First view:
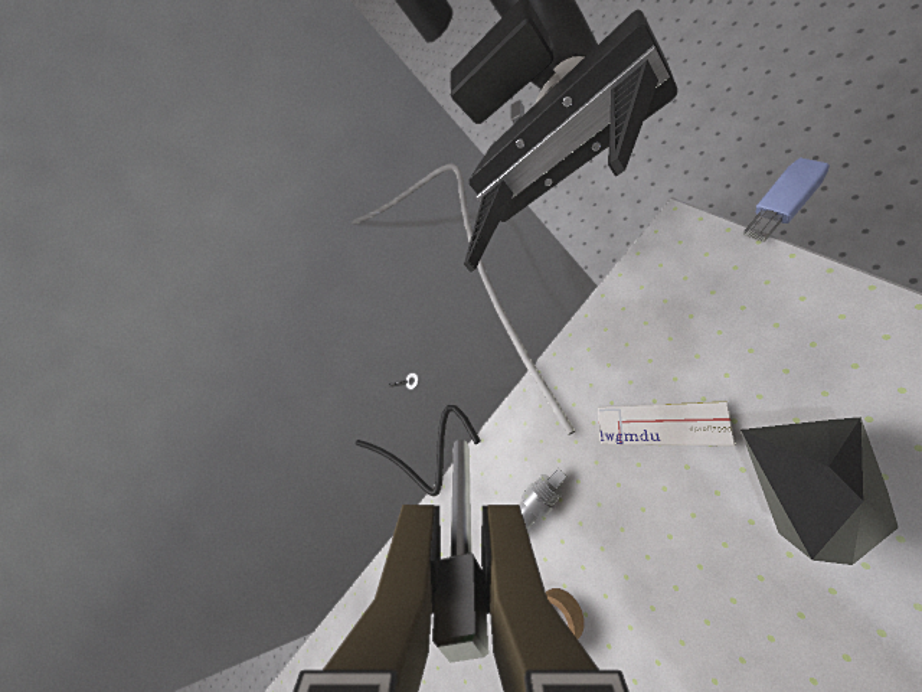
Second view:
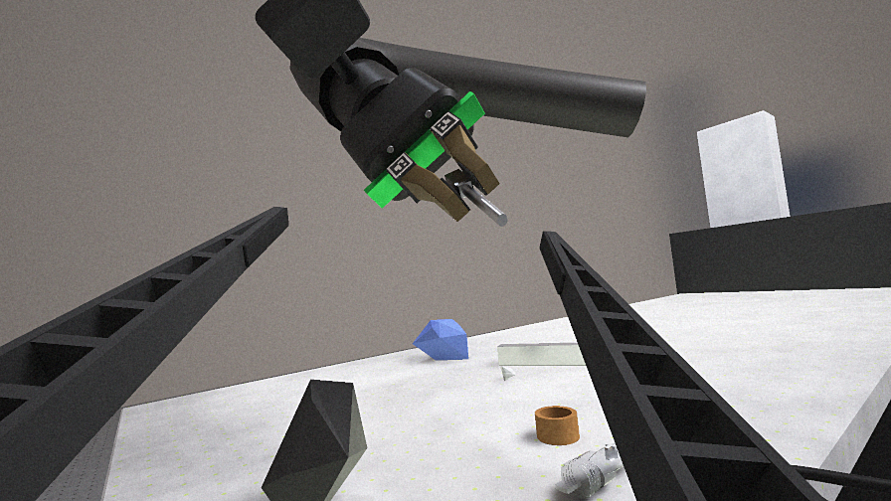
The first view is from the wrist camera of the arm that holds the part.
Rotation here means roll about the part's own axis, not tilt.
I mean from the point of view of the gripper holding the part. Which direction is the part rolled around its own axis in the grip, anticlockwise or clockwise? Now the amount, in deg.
19.7° anticlockwise
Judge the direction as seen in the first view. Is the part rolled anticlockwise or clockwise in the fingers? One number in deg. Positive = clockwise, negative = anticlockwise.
-19.7
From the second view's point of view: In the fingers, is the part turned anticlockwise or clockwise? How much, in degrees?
19.7° clockwise
